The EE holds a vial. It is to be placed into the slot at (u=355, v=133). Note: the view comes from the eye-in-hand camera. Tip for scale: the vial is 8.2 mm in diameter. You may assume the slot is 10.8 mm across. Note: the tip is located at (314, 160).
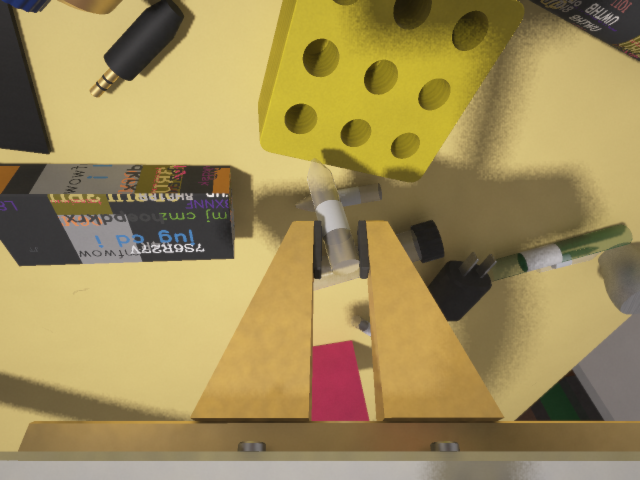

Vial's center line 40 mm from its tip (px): (345, 265)
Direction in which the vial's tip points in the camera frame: [-0.23, -0.82, 0.53]
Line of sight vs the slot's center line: 33°
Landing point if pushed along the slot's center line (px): (310, 144)
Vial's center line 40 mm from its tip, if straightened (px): (334, 250)
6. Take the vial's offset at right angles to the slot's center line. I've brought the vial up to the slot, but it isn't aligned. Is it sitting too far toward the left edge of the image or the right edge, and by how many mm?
The left edge, 16 mm
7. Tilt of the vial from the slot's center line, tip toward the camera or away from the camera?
Toward
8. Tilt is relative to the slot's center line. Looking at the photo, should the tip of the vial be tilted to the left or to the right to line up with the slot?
To the right.
